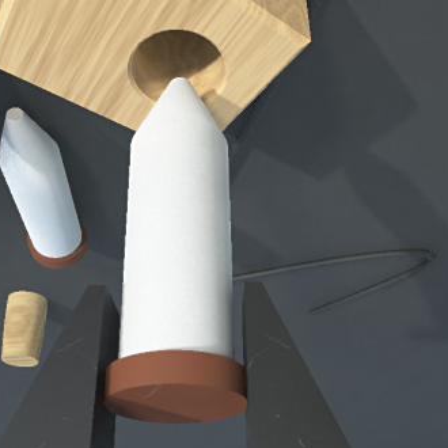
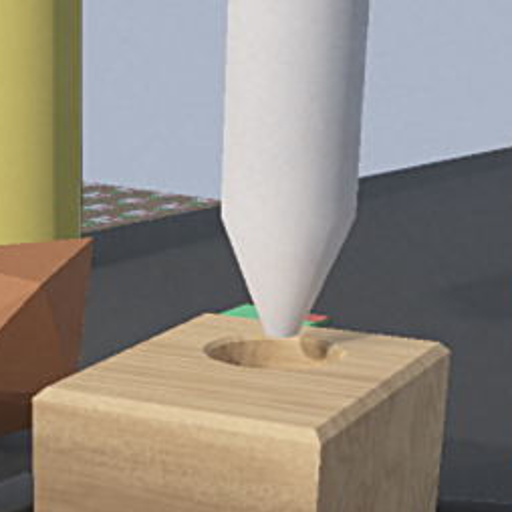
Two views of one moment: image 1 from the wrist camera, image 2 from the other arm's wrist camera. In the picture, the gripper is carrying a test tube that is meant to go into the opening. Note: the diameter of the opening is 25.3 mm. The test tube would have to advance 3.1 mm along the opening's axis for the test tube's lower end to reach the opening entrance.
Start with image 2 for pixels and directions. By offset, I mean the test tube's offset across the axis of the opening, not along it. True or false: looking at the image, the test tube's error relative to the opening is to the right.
True

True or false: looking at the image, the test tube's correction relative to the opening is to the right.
False

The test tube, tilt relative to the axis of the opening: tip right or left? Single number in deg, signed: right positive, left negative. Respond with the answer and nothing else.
0.0

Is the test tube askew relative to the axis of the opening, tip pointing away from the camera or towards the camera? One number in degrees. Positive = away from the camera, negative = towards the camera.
-0.1

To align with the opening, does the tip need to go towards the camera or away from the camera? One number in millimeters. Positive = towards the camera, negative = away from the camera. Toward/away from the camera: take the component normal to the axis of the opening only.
+0.9
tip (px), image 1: (180, 86)
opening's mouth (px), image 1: (178, 73)
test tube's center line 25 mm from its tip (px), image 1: (179, 160)
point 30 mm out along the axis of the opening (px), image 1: (176, 162)
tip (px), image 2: (282, 333)
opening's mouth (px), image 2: (274, 350)
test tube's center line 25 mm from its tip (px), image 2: (288, 199)
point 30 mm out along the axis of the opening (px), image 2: (282, 189)
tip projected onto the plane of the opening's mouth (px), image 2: (281, 350)
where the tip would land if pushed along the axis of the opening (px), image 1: (180, 78)

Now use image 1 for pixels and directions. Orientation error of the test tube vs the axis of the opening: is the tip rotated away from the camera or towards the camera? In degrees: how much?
0.0°
